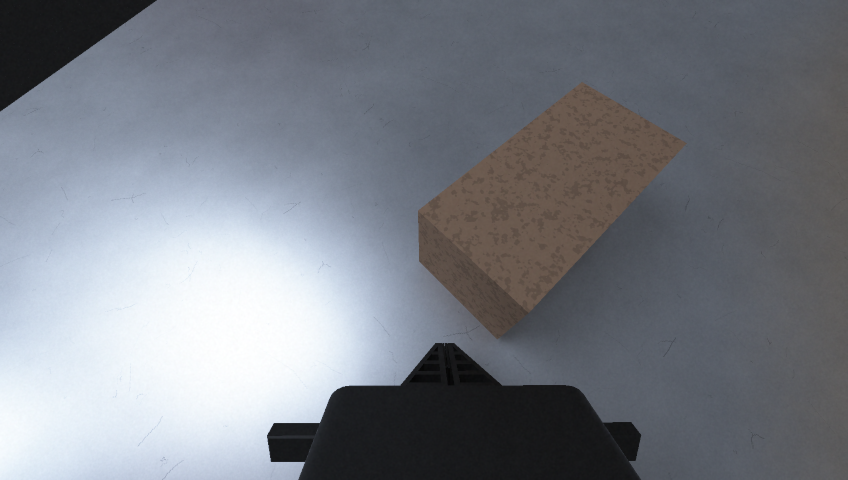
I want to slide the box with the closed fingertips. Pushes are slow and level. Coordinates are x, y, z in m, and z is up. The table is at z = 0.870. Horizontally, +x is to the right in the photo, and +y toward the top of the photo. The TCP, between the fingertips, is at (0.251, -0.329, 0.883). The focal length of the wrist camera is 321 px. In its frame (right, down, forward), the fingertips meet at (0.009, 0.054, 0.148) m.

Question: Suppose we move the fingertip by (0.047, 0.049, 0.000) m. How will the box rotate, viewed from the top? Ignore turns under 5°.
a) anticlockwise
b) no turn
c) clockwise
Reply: a

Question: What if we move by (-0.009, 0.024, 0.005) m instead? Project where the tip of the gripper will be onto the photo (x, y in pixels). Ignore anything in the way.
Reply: (424, 304)
